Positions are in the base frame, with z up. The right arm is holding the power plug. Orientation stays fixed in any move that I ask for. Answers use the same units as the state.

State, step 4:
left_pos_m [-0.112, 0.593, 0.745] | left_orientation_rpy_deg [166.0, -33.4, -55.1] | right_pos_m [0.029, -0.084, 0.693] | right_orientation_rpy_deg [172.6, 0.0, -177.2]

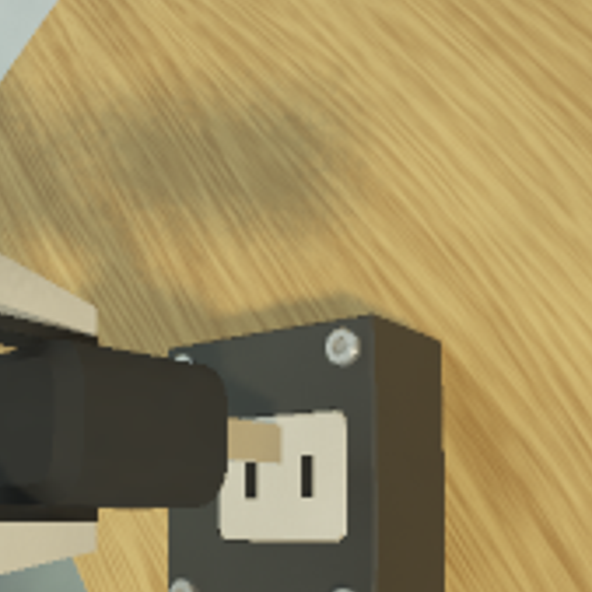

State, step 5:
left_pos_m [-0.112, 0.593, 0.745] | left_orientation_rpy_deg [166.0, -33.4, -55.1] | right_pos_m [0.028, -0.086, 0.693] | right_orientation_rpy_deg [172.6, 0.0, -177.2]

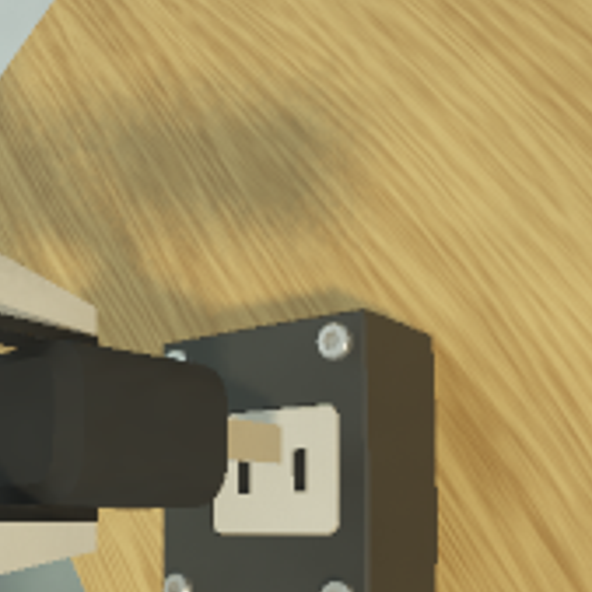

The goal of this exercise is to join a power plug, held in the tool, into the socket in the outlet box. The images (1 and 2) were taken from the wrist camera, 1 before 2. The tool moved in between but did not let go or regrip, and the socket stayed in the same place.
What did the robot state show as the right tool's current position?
[0.028, -0.086, 0.693]

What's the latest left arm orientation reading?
[166.0, -33.4, -55.1]

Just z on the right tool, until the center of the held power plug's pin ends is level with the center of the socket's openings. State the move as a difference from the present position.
[0.000, 0.000, -0.012]

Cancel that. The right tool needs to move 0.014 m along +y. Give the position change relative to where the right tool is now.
[0.000, 0.014, 0.000]
